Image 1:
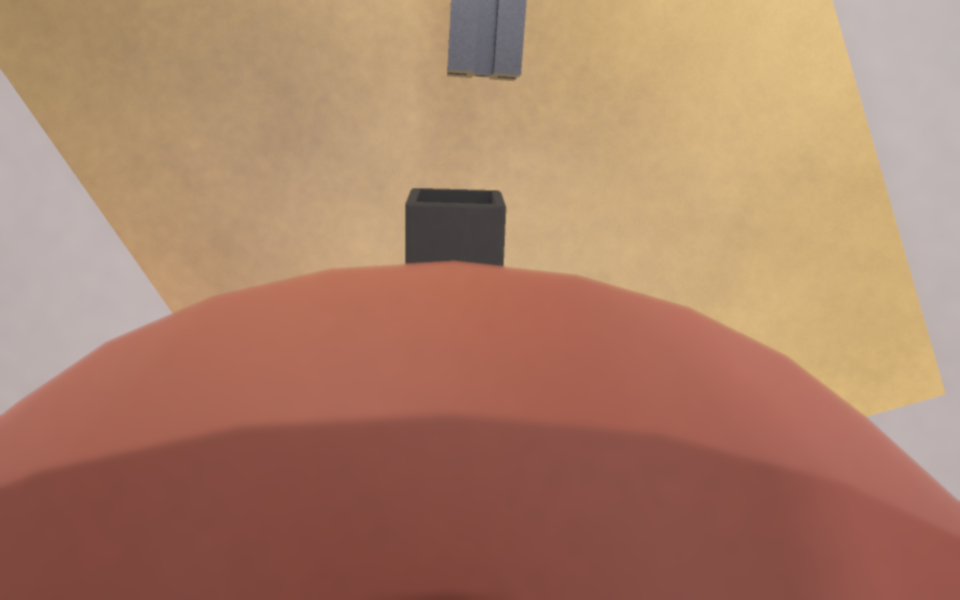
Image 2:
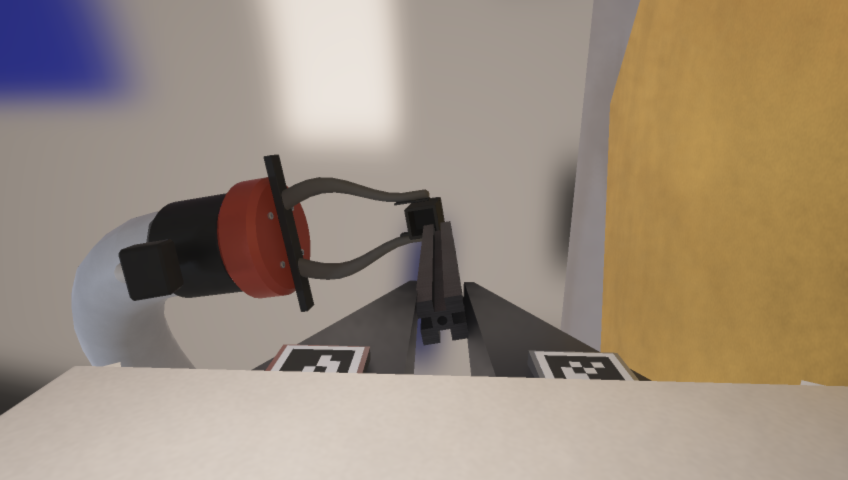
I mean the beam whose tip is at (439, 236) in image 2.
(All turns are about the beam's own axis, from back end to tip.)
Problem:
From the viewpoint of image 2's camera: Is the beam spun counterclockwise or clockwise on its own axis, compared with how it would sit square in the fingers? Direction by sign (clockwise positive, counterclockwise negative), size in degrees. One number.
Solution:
-12
